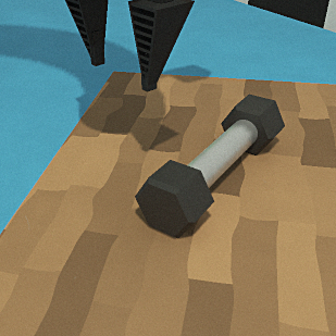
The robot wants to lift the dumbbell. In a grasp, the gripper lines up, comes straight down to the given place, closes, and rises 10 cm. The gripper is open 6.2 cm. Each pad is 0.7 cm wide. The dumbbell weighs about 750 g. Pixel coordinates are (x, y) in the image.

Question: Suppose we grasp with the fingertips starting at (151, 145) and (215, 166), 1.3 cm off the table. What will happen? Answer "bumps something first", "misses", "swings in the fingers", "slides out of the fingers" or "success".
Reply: bumps something first
